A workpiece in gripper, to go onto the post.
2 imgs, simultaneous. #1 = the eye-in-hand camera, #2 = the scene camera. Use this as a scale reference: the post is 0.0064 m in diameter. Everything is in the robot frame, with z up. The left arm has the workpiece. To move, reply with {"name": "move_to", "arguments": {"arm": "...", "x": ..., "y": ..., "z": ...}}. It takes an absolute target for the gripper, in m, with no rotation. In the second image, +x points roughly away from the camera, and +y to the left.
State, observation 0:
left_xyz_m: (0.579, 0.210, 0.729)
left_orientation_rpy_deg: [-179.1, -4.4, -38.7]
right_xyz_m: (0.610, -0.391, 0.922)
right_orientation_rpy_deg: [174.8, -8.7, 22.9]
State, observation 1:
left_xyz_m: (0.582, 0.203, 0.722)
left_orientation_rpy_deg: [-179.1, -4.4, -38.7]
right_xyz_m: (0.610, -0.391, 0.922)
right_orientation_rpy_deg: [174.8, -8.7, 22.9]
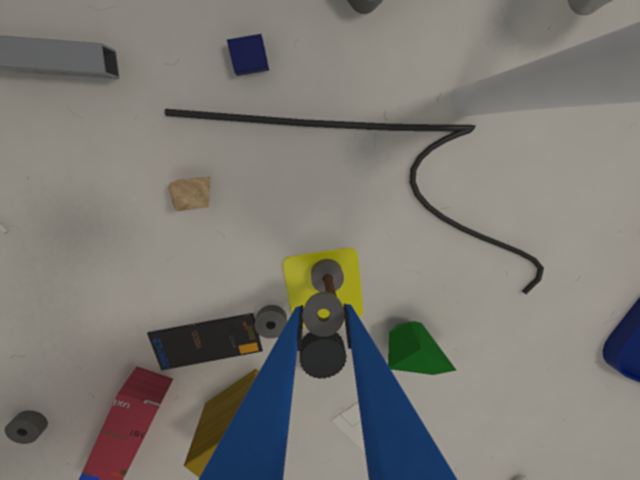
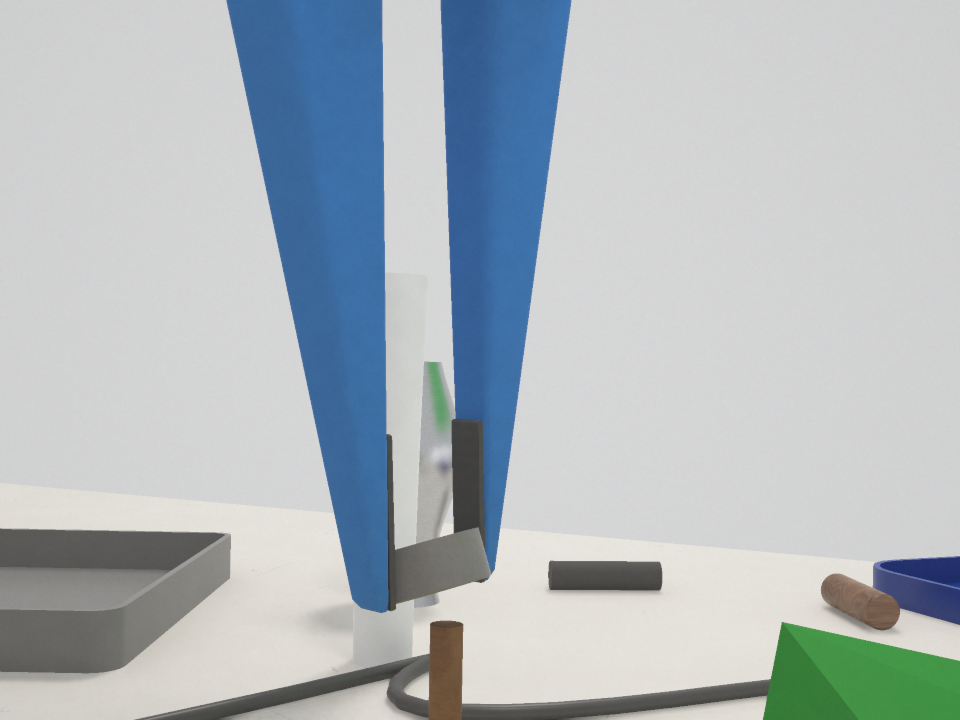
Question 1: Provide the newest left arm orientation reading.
[-179.1, -4.4, -38.7]
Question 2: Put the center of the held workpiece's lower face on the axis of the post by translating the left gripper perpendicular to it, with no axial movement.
{"name": "move_to", "arguments": {"arm": "left", "x": 0.588, "y": 0.201, "z": 0.722}}
